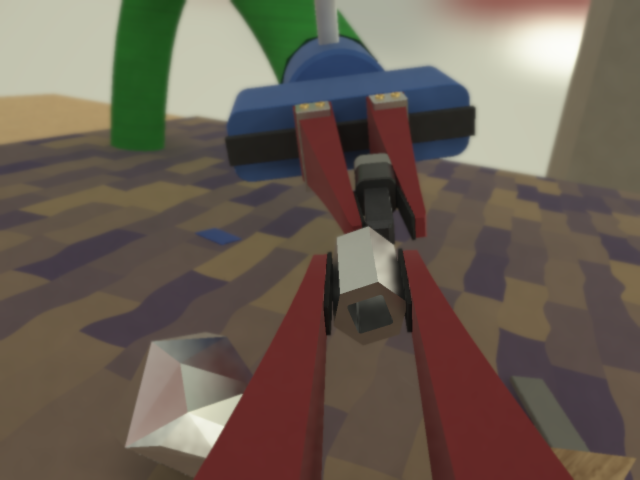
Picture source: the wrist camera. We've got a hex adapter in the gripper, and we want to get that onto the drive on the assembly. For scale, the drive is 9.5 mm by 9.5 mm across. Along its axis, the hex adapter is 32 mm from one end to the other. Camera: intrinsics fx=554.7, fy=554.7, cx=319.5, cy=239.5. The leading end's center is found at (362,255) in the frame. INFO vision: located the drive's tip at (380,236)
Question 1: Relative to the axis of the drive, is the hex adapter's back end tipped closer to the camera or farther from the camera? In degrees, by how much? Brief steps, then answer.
Leading end at (362,255)
30 mm back along its center line: (369,310)
If it were straight, that would be at (364,308)
The difference has a component of 2.0 px farther from the camera
At about 3.14 px/mm, that's 2.0 / 3.14 = 0.6 mm
Its back end leans asin(0.6 / 30) = 1° that way, so its leading end points closer to the camera
So: 1° farther
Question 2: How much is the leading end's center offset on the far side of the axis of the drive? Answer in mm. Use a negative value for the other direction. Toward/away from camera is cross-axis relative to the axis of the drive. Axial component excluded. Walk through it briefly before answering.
Leading end at (362,255), drive at (380,236)
Gap along the axis ≈ 12.1 mm
Pushed straight on, it lands at (361,237)
Its miss has a component of 0.2 px farther from the camera
Scale that way ≈ 2.69 px/mm
Offset = 0.2 / 2.69 = 0.1 mm
So: 0.1
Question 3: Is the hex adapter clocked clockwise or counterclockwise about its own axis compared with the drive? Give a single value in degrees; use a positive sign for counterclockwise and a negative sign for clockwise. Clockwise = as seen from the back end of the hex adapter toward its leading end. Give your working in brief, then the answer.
Across its leading end, its midline runs from (333,264) to (391,245)
Matched to the drive, that would run from (331,258) to (393,252)
So it's rolled about 15° counterclockwise
So: 15
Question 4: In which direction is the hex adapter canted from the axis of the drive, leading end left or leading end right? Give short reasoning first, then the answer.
Leading end at (362,255)
30 mm back along its center line: (369,310)
If it were straight, that would be at (364,308)
The difference has a component of 5.2 px right
At about 3.77 px/mm, that's 5.2 / 3.77 = 1.4 mm
Its back end leans asin(1.4 / 30) = 3° that way, so its leading end points left
So: left
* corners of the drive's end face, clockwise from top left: (368,226), (391,224), (393,245), (369,247)
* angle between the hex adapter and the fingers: 3°
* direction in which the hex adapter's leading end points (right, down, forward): [0.00, -0.47, 0.88]
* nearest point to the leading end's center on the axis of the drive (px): (382,253)
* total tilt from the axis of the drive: 3°
